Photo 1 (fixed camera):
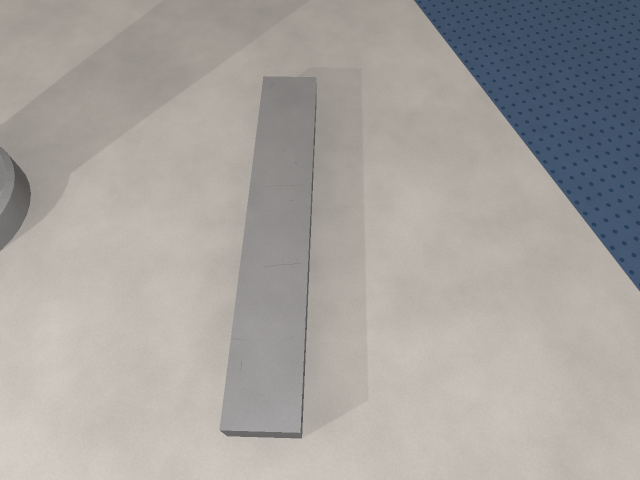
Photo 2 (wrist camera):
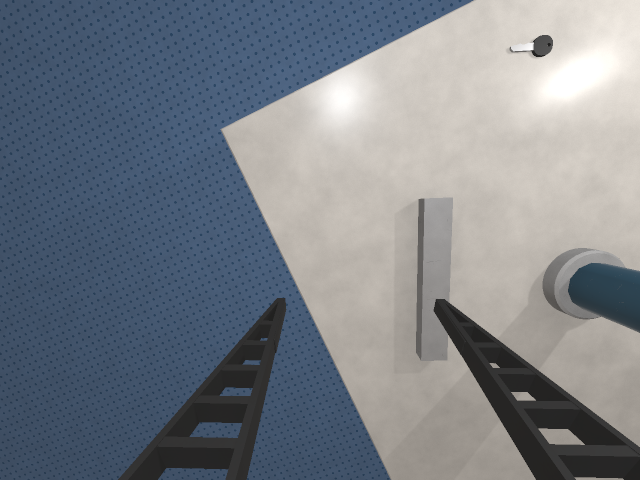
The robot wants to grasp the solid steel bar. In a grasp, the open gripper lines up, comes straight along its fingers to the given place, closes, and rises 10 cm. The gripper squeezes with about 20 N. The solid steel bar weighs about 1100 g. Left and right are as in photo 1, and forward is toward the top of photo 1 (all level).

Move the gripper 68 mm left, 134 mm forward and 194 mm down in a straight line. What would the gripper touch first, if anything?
The solid steel bar
